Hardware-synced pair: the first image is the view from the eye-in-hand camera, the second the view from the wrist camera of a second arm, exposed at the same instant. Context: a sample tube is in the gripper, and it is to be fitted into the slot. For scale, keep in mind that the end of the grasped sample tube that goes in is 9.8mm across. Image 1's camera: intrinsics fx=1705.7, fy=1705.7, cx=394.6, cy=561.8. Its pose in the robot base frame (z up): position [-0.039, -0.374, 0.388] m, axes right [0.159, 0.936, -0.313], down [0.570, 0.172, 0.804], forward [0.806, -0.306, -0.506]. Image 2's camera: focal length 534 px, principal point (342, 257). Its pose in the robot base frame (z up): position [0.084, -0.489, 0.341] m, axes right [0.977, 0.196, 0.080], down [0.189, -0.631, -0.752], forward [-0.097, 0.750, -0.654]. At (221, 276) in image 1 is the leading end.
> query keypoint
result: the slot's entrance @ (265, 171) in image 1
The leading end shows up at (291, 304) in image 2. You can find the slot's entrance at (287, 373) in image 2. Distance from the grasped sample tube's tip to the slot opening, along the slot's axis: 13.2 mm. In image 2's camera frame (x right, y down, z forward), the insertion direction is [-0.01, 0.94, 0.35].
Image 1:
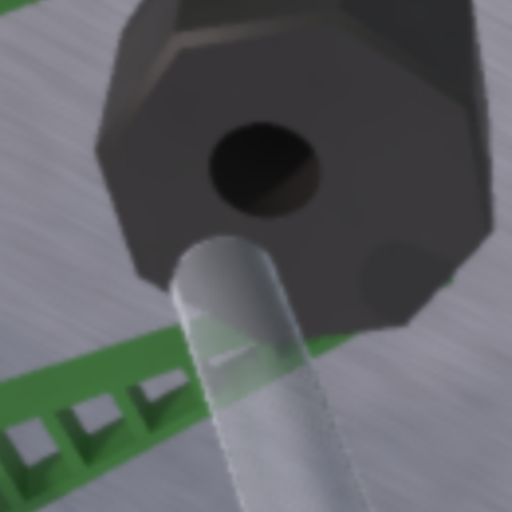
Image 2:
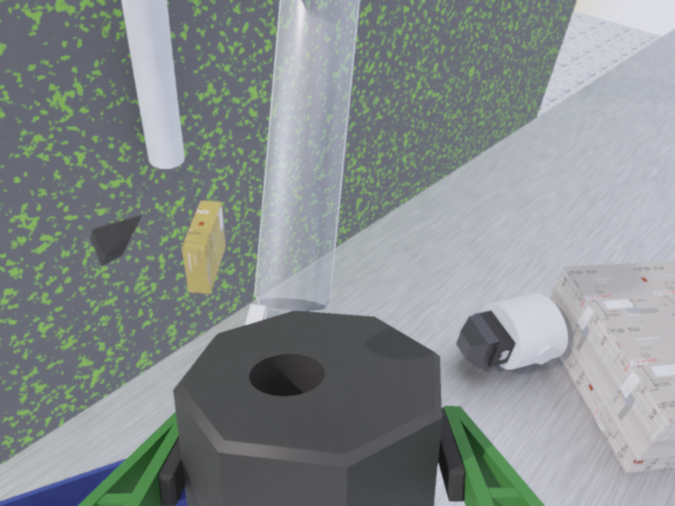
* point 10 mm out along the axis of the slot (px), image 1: (258, 232)
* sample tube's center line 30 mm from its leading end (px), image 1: (300, 492)
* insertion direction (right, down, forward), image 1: [0.01, -0.73, 0.68]
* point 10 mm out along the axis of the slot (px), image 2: (285, 311)
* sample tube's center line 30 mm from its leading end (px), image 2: (313, 67)
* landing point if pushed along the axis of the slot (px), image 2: (294, 390)
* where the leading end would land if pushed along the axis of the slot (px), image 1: (231, 193)
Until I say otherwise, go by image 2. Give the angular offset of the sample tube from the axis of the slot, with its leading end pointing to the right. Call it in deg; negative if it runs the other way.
-7
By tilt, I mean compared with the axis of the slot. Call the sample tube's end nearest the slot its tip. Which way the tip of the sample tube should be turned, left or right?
It should be turned to the right.
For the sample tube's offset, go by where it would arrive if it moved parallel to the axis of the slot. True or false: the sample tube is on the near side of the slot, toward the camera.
True
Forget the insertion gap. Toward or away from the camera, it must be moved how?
Away from the camera
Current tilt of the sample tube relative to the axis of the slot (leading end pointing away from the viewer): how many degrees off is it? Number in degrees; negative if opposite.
-16
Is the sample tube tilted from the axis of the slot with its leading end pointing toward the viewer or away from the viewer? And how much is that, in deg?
toward, 16°
